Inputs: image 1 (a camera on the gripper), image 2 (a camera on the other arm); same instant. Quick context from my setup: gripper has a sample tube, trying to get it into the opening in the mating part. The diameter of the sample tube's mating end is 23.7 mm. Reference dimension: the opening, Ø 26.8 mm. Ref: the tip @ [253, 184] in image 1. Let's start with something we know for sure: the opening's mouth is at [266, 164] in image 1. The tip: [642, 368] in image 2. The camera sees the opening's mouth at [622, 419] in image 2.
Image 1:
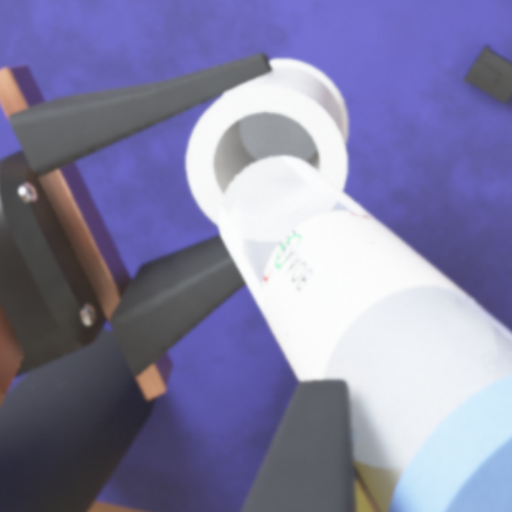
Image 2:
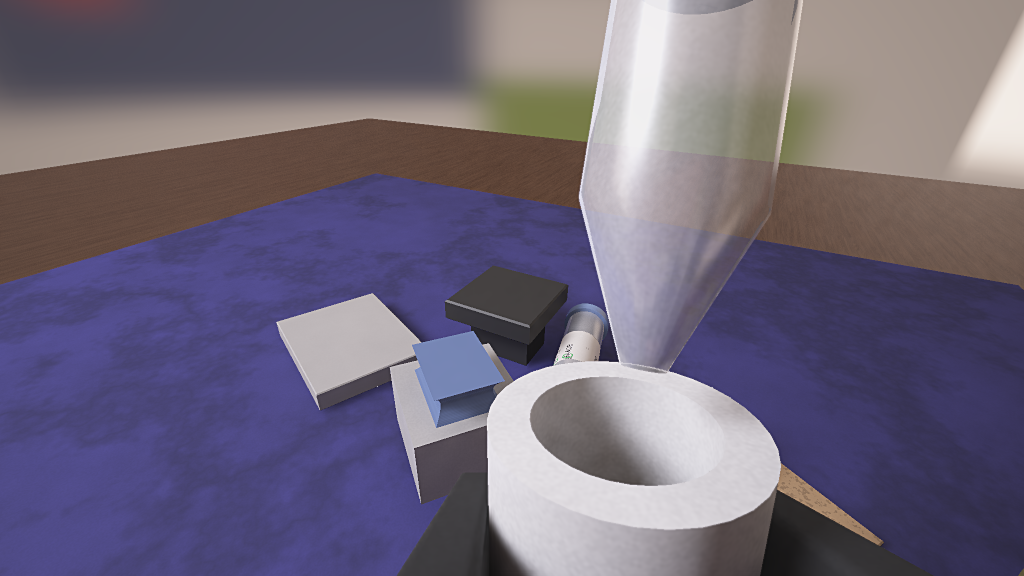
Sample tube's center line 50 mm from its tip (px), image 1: [321, 267]
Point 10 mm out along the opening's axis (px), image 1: [262, 174]
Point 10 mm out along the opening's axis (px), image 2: [627, 356]
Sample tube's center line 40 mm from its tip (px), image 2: [689, 72]
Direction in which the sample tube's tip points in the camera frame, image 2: [-0.17, 0.99, -0.03]
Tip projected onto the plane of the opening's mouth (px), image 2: [637, 432]
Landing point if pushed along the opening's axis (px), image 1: [257, 174]

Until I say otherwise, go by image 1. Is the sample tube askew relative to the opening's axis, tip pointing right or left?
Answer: Left

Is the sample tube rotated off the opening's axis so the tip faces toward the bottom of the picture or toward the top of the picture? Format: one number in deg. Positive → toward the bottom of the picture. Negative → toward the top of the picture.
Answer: -2

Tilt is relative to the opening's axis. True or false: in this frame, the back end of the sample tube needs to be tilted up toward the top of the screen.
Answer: True

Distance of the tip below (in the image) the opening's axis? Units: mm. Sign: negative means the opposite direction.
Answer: 2.4

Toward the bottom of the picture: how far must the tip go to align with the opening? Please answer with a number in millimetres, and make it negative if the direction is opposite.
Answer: -2.4

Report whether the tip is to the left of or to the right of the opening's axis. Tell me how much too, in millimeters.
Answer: Left, 2.3 mm

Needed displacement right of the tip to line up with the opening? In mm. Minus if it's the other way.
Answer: 2.3
